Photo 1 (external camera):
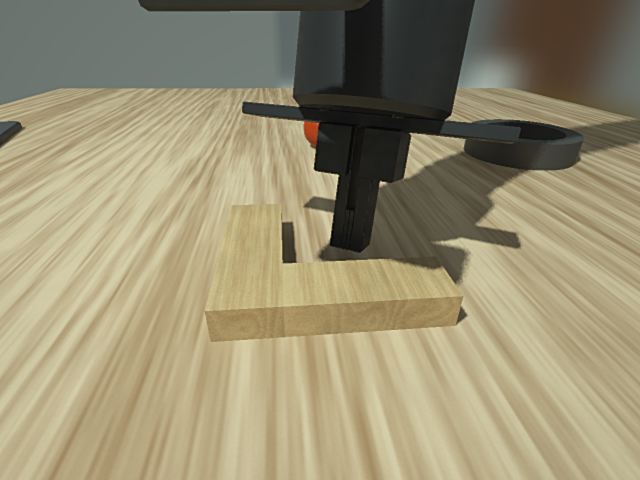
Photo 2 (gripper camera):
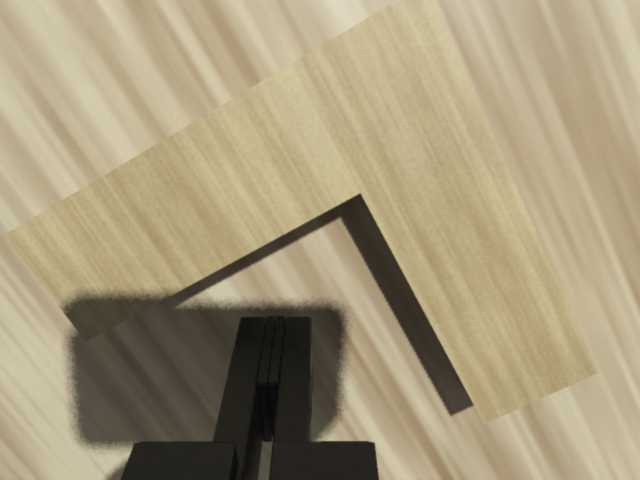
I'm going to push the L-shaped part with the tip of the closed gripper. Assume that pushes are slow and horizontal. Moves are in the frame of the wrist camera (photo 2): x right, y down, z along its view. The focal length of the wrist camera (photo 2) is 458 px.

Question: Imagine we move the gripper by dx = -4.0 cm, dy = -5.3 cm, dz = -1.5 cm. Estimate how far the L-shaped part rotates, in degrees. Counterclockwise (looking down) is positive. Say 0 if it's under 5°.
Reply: -40
